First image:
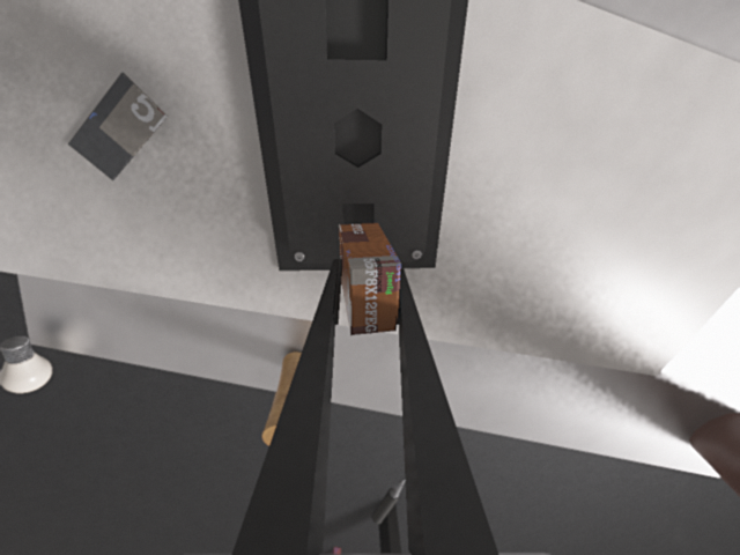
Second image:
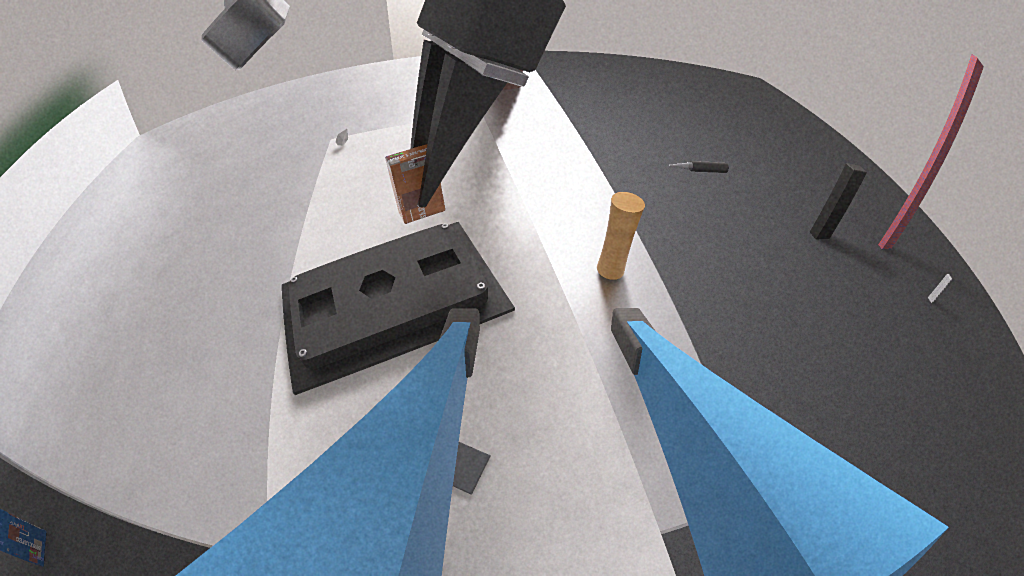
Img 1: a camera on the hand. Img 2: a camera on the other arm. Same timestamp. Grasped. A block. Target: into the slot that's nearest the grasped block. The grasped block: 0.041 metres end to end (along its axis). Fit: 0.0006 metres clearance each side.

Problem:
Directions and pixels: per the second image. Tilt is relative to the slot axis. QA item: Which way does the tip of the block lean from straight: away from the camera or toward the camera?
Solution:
The tip leans 6° toward the camera.

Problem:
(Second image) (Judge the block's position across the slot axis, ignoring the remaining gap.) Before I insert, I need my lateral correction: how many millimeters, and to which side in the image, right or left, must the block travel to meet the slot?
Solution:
5.2 mm, right

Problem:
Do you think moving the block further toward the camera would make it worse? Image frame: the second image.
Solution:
Yes

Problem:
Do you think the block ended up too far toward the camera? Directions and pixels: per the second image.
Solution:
Yes

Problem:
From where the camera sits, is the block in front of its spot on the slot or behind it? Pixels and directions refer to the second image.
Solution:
in front

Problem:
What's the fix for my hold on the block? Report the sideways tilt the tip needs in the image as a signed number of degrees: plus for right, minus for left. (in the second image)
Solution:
-2°

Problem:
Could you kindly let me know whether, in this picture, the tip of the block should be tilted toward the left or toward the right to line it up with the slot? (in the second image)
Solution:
The tip should be tilted toward the left.

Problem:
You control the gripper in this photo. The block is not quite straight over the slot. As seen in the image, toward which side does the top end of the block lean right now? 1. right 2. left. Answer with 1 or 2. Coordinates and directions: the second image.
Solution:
2
